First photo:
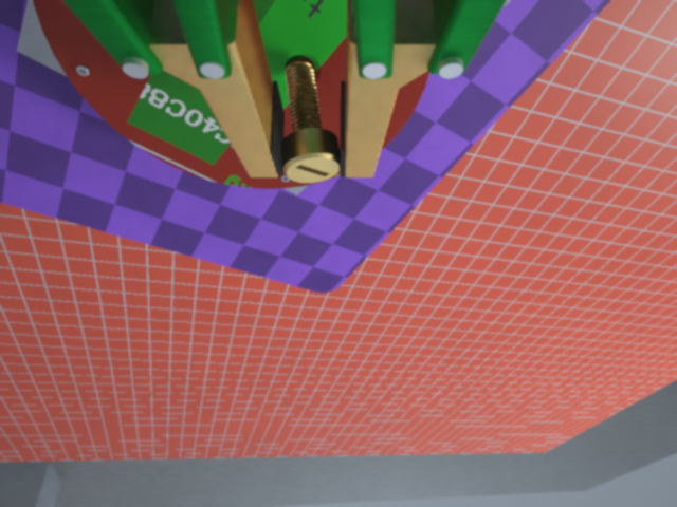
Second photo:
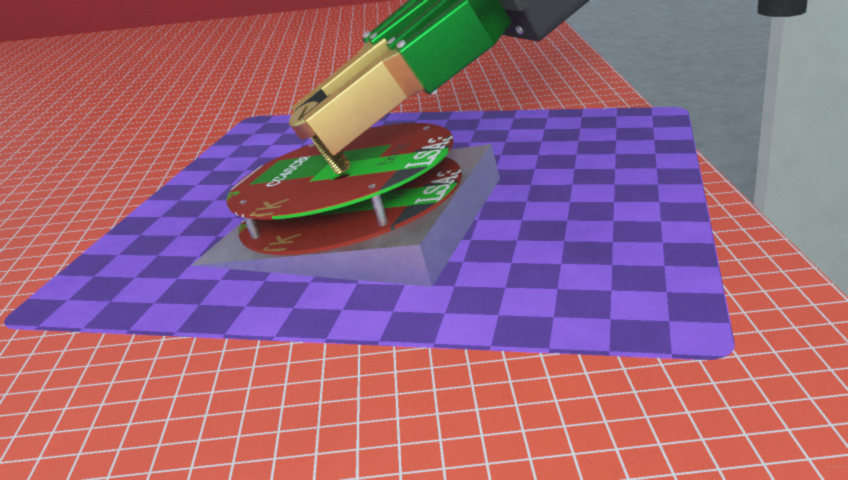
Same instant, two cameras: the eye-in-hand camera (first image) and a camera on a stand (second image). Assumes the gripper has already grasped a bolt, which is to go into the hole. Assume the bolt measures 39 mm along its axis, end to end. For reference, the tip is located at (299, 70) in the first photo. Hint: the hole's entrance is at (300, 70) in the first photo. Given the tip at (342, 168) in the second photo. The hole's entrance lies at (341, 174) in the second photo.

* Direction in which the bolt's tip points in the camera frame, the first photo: [-0.14, -0.95, 0.27]
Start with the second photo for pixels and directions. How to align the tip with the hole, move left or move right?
Left
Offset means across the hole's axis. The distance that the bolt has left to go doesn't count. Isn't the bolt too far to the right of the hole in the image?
Yes
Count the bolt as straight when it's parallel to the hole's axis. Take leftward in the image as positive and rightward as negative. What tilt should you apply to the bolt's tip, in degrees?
16°
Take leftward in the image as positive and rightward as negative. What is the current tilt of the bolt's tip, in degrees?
-16°
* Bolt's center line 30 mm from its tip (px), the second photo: (312, 125)
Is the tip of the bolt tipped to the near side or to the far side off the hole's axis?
Far side
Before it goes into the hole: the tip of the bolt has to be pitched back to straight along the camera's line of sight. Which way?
Toward the lens
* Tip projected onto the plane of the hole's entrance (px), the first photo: (299, 65)
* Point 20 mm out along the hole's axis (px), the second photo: (330, 139)
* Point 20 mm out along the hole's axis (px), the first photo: (297, 106)
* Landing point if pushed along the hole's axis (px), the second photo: (344, 173)
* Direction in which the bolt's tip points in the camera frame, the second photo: [0.47, 0.68, 0.56]
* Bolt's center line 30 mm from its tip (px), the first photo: (309, 147)
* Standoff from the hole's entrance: 3.0 mm
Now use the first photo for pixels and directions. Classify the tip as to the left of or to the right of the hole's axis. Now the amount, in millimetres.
Left, 0.3 mm
